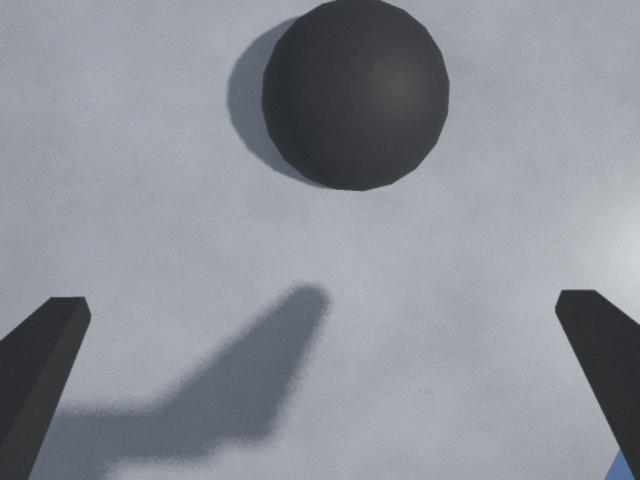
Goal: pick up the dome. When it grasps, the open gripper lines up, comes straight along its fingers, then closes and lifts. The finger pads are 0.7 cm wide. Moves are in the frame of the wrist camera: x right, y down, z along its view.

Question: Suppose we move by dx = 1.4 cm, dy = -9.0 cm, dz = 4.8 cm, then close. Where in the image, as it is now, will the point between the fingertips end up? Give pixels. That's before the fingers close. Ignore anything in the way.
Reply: (369, 1)

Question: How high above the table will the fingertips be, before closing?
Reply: 1.8 cm

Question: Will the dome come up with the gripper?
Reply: No.

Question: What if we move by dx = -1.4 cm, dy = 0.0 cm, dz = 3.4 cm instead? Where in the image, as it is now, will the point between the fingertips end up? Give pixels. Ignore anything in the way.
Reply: (275, 288)

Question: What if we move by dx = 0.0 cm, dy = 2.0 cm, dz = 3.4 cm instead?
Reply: (324, 355)

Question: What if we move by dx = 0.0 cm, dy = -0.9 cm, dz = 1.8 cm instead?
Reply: (324, 257)
